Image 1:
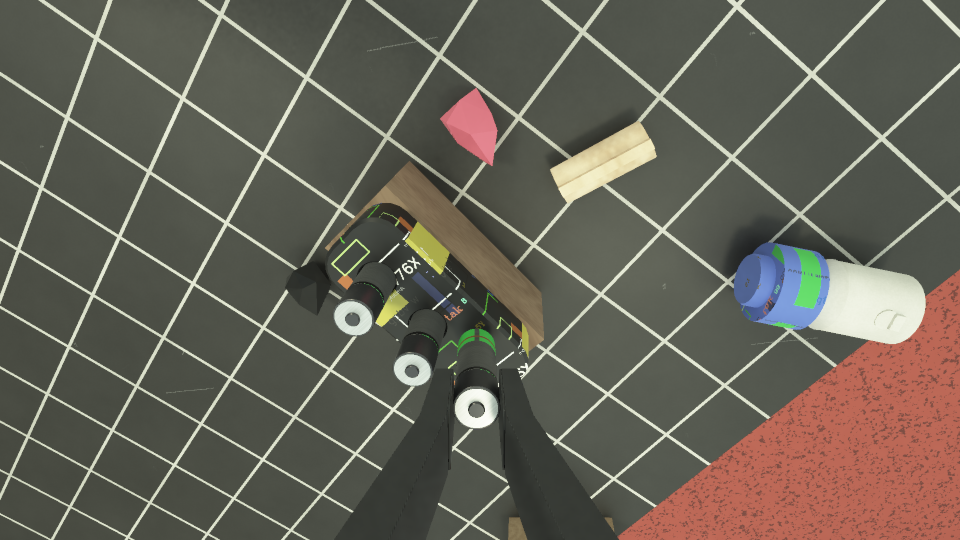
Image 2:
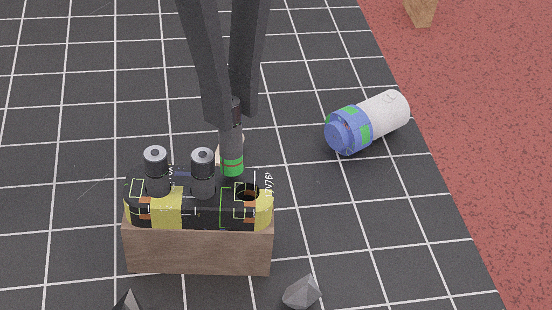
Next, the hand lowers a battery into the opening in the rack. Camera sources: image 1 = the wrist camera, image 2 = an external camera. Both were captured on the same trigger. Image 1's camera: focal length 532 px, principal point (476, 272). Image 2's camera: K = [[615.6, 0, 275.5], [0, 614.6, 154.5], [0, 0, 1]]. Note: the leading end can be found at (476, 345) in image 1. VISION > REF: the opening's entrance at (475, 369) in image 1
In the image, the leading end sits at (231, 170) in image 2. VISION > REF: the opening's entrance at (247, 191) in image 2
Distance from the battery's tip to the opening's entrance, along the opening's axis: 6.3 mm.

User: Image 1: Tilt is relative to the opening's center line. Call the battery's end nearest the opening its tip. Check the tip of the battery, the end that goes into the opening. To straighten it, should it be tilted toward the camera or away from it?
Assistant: Toward the camera
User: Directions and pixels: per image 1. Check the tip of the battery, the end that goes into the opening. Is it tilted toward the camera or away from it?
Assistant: Away from it
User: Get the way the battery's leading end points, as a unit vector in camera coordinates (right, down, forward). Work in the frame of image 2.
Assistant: [-0.01, 0.81, 0.58]
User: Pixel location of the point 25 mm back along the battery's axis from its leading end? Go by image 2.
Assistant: (230, 136)
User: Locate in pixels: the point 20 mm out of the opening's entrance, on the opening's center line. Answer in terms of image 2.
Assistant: (248, 169)
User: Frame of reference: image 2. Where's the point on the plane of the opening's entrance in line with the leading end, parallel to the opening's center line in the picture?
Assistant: (231, 176)
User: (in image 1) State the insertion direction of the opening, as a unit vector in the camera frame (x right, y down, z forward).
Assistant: [0.09, -0.40, 0.91]
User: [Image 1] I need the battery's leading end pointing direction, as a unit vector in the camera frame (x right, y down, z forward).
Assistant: [0.00, -0.24, 0.97]
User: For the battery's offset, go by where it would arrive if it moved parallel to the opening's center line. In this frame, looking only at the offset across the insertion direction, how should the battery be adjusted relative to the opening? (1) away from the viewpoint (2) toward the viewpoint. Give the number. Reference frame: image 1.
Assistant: 1
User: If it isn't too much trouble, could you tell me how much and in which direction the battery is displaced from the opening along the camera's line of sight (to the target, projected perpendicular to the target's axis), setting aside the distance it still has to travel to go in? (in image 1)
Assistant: 15 mm toward the camera
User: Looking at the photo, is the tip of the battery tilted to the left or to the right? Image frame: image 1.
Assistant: To the left.
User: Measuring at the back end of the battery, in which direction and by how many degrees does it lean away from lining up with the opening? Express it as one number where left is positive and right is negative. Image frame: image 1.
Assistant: -3°
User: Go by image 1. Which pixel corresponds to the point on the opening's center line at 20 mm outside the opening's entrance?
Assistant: (470, 399)
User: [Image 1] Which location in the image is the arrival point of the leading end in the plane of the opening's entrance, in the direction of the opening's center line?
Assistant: (477, 337)
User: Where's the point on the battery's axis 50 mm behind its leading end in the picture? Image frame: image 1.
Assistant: (476, 408)
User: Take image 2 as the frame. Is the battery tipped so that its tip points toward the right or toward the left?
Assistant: Its tip points toward the right.
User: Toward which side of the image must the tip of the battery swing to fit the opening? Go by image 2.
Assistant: Left
